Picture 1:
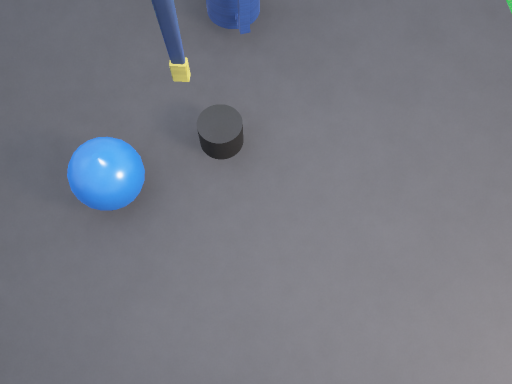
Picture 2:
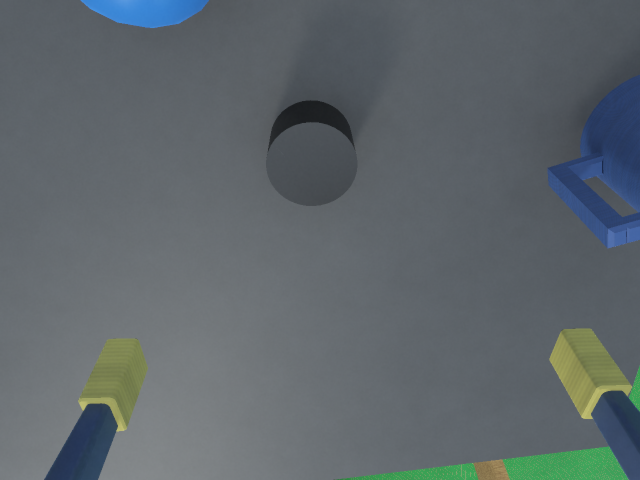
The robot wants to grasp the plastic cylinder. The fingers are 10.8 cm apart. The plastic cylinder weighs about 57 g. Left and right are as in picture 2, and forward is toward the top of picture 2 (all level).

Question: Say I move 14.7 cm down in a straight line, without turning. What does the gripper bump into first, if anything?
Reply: Nothing
